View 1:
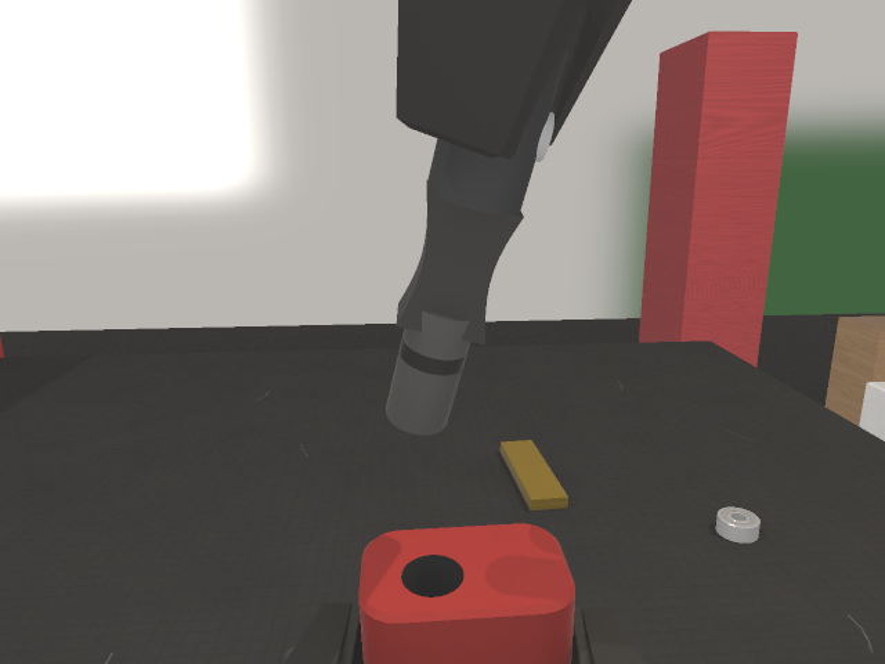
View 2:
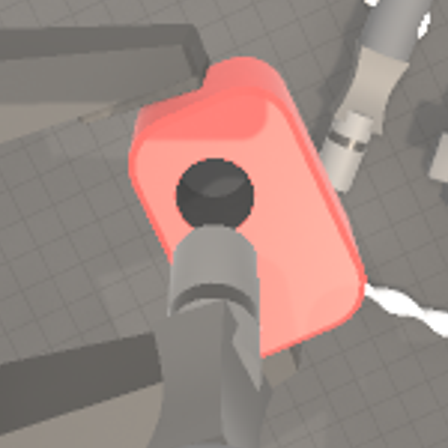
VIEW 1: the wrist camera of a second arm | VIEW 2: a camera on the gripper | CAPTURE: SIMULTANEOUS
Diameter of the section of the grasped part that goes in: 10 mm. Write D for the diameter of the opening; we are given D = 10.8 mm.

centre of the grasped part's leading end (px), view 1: [415, 417]
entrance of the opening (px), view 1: [432, 575]
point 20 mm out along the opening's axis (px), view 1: [429, 472]
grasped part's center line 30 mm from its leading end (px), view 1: [463, 238]
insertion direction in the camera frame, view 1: [0.02, 0.95, 0.32]
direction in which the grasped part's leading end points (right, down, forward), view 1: [-0.24, 0.87, 0.42]
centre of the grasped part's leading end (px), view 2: [214, 259]
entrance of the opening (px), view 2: [214, 196]
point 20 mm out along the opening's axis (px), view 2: [215, 247]
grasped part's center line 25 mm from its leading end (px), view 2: [211, 414]
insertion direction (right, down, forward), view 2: [0.03, -0.13, 0.99]
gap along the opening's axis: 30 mm
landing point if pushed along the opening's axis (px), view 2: [213, 182]
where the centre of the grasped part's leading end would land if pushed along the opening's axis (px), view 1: [421, 573]

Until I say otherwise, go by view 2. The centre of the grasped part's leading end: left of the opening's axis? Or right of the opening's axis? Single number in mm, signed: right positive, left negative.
0

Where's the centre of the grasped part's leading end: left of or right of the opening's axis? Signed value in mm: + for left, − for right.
0

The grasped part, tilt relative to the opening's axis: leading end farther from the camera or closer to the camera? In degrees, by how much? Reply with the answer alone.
closer, 16°

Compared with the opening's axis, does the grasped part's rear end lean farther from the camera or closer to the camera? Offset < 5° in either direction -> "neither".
farther

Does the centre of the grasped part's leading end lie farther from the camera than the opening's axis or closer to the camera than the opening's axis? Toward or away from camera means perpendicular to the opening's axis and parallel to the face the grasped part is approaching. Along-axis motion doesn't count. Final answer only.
closer

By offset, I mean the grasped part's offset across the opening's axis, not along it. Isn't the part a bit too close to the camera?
Yes

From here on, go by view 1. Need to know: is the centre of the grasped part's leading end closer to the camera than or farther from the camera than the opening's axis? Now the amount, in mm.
farther, 1 mm
